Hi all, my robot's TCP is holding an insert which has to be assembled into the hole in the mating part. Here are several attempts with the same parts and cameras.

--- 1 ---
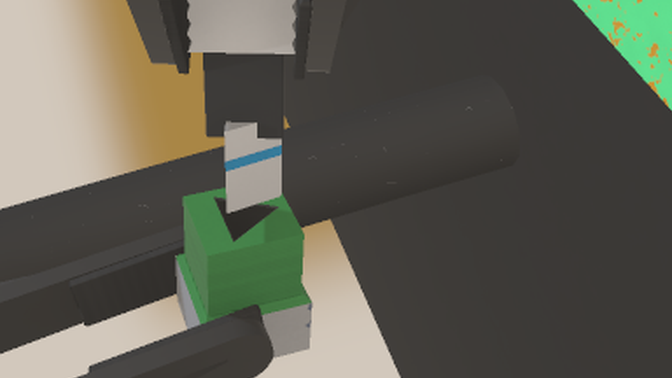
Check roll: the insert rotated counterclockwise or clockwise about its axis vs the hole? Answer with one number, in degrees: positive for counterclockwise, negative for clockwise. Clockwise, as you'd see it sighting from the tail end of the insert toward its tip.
-22
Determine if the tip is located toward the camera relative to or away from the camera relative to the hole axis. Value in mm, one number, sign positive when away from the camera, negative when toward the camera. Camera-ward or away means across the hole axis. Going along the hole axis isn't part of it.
-1.4
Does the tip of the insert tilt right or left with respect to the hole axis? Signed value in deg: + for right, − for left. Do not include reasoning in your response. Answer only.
1
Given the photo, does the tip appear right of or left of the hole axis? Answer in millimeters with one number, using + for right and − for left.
0.7
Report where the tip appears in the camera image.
[246, 195]

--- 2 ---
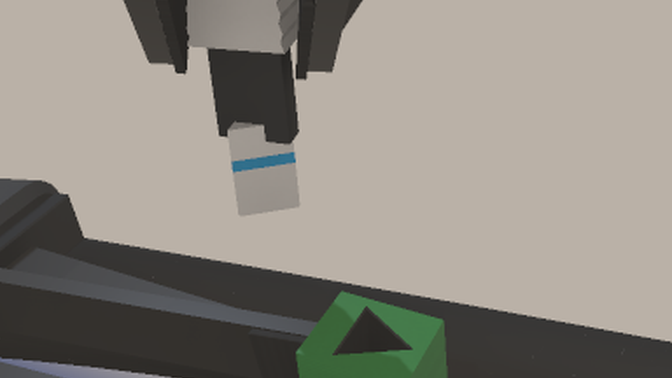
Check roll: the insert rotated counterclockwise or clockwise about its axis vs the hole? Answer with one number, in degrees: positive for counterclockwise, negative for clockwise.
8
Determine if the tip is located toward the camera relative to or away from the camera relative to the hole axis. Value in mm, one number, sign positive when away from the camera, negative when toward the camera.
20.7
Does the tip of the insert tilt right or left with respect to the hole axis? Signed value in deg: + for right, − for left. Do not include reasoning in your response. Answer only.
-1
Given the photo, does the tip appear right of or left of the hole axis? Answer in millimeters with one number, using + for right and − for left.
-13.5
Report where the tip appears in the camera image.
[267, 202]

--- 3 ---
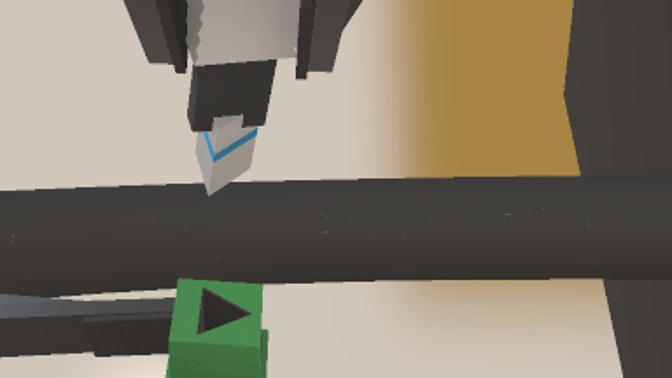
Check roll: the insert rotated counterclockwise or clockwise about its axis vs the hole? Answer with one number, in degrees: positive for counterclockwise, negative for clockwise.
19
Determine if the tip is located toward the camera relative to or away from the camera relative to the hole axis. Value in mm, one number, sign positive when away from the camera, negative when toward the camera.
0.1
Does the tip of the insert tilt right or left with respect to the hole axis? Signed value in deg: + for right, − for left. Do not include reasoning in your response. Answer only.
-6
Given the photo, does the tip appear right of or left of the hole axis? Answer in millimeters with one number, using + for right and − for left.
0.0
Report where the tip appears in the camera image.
[217, 173]

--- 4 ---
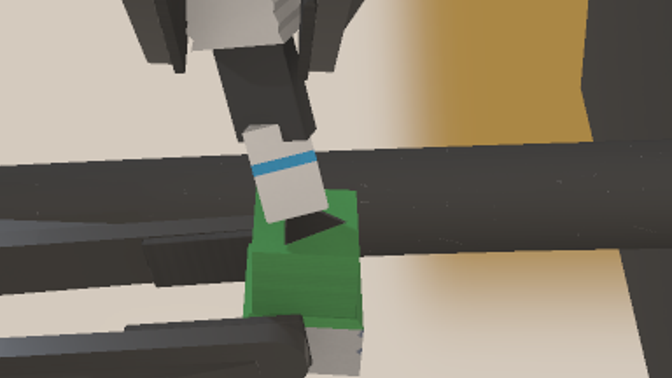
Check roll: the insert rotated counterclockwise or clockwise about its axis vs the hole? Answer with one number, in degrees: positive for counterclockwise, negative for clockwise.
-21
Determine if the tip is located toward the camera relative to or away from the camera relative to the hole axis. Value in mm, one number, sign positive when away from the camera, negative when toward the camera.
-1.0
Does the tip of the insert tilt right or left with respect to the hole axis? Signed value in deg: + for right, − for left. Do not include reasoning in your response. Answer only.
15
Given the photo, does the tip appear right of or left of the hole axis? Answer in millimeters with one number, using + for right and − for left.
-1.6
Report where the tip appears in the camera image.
[296, 208]

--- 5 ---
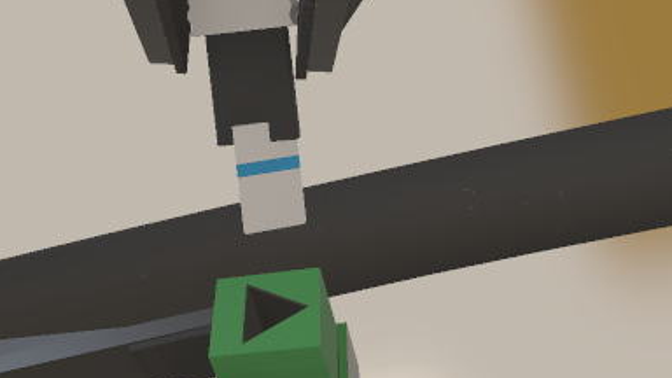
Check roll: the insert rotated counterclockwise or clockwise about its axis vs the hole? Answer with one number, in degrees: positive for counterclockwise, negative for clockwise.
-1
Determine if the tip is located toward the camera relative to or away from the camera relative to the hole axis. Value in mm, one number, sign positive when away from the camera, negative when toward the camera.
5.1
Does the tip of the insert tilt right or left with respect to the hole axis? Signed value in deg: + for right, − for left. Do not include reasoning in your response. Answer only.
-12
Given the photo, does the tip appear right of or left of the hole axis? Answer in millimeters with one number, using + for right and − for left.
4.5
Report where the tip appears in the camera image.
[268, 226]

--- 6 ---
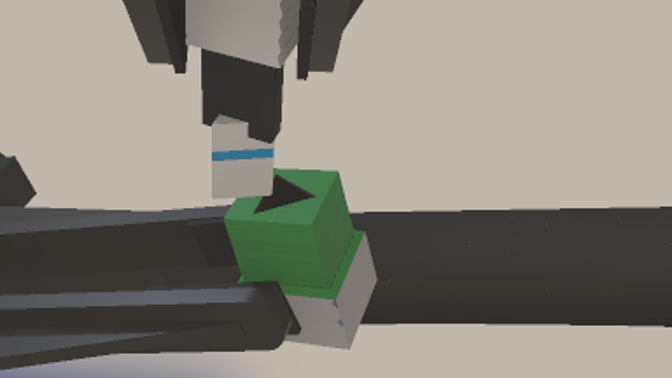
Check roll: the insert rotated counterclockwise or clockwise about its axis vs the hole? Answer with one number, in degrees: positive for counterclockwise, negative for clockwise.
-1
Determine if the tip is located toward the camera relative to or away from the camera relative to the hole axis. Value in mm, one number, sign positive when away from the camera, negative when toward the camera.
-6.5
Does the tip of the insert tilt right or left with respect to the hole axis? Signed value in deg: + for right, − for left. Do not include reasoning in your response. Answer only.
-14
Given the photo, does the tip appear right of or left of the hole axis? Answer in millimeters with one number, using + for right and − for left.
-6.5
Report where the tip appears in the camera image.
[240, 186]

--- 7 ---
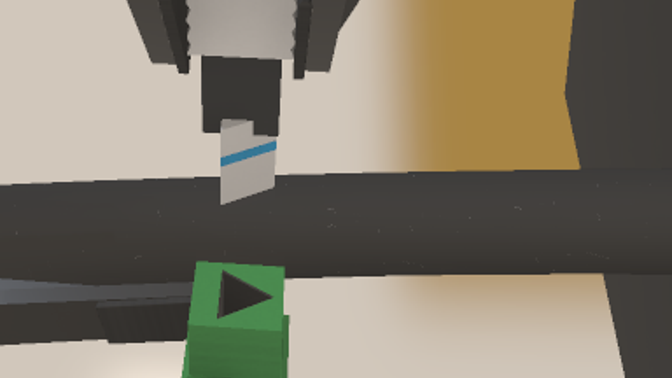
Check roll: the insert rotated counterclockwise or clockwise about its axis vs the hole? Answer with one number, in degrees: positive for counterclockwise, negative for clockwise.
0
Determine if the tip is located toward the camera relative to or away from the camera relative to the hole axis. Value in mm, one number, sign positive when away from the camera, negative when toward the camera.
0.0
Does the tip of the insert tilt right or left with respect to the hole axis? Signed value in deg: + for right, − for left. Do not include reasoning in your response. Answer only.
0
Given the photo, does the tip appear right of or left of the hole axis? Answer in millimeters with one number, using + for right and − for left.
0.0
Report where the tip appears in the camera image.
[239, 185]

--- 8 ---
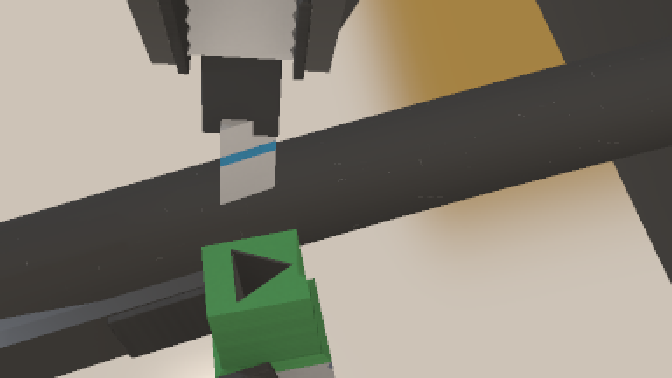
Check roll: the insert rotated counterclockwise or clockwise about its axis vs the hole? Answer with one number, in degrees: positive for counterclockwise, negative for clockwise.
-9
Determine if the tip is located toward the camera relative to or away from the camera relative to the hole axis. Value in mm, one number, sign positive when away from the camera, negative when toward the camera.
9.4
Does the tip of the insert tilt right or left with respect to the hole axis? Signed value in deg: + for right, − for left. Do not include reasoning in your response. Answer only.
-11
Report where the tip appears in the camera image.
[239, 185]
